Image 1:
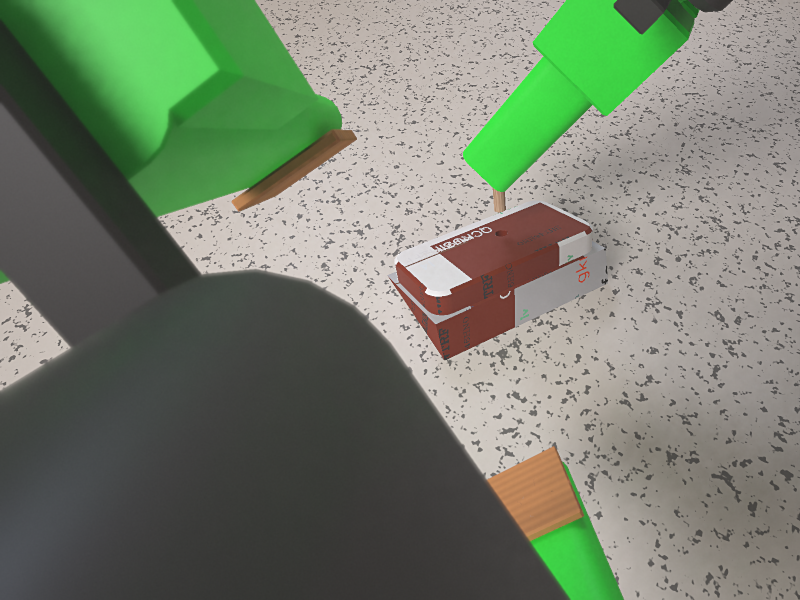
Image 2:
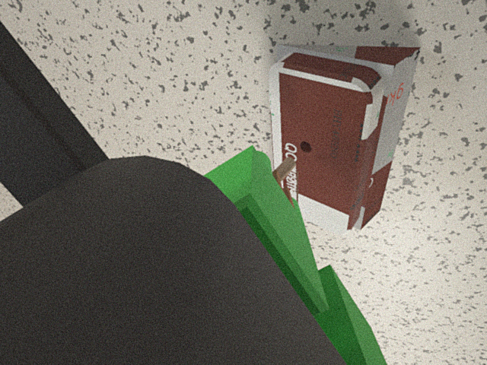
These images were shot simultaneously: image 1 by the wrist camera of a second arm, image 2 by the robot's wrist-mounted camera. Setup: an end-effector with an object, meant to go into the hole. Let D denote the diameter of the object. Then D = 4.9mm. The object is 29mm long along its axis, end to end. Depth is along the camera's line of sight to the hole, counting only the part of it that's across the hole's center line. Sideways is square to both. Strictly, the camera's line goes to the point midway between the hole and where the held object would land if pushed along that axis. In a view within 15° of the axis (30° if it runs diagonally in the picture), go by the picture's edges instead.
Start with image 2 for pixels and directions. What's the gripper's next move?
It's lined up and straight, so slide it straight in.
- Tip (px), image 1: (500, 209)
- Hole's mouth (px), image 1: (501, 233)
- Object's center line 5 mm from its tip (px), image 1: (499, 198)
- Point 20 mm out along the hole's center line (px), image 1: (499, 190)
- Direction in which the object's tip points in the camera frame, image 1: [0.16, 0.80, 0.57]
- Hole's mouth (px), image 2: (305, 146)
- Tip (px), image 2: (290, 162)
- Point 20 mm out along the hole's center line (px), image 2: (278, 175)
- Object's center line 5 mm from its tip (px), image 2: (283, 169)
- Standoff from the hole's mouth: 11 mm
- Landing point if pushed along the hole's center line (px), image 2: (305, 146)
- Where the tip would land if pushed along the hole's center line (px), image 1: (501, 233)
